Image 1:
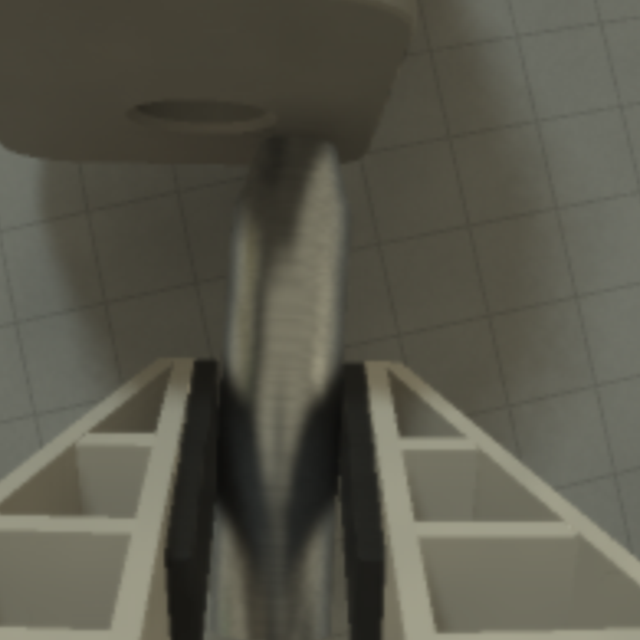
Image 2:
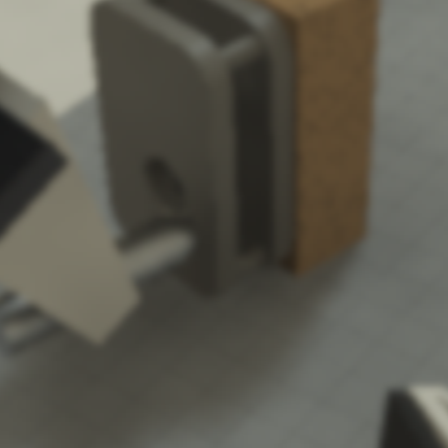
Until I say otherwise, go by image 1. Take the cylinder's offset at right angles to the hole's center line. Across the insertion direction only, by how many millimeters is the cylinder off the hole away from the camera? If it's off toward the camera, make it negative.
+6.0 mm
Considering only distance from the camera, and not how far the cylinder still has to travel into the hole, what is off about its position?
It is too far from the camera
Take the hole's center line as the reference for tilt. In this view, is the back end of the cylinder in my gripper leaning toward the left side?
Yes
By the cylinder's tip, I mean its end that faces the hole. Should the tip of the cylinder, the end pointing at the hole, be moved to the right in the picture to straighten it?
No
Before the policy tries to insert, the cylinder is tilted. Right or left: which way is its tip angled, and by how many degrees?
Right, 2 degrees
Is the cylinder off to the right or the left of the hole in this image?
The right
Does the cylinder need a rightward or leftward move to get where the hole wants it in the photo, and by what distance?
Leftward, 10.6 mm
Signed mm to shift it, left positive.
10.6 mm
